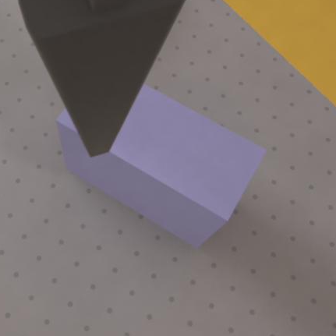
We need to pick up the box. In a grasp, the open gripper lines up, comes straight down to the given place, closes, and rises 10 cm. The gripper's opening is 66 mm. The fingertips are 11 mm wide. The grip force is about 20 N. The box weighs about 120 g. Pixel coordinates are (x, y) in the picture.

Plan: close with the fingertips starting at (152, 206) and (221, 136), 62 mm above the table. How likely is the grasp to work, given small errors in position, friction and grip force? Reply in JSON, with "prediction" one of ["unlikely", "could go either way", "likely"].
{"prediction": "likely"}
